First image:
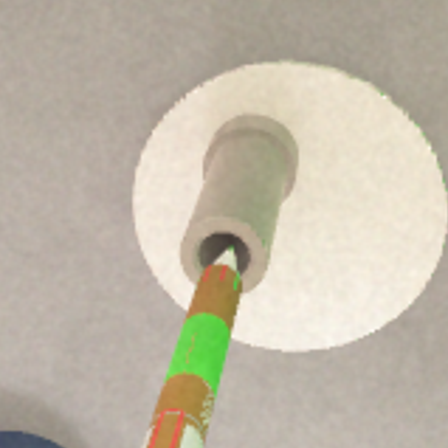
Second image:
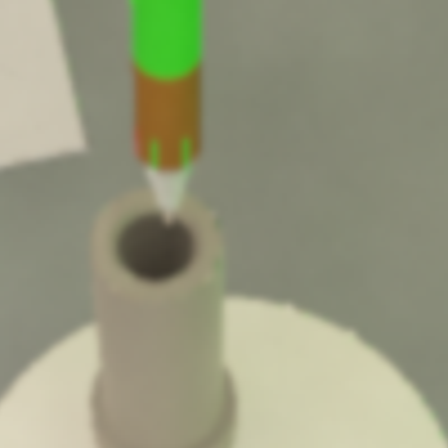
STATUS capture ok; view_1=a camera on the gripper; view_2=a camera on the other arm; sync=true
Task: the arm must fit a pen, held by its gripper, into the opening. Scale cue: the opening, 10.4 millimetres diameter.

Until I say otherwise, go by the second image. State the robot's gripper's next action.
Swing the pen's tail end 2 deg nearer to the camera, pivoting on its leading end. Shift the pen 1.9 mm to the left and 2.6 mm nearer to the camera. Then slide it straight in.
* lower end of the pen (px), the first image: [230, 248]
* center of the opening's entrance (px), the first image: [223, 258]
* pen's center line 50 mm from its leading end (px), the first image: [194, 373]
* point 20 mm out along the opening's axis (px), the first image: [209, 305]
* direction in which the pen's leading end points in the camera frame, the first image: [0.21, -0.33, 0.92]
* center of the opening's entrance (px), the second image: [155, 243]
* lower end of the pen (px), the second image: [169, 220]
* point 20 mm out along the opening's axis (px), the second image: [151, 162]
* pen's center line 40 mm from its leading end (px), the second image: [166, 36]
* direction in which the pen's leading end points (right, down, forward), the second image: [-0.01, 0.51, 0.86]
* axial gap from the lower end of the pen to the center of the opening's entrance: 1.3 mm
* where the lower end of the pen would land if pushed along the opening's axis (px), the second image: [169, 225]
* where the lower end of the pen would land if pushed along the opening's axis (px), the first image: [231, 245]
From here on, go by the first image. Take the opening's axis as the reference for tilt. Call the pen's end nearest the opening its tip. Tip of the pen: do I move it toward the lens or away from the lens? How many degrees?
Toward the lens, 2°
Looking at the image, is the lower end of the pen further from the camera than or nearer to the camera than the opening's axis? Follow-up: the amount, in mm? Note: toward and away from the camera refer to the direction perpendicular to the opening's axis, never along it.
nearer, 3.1 mm
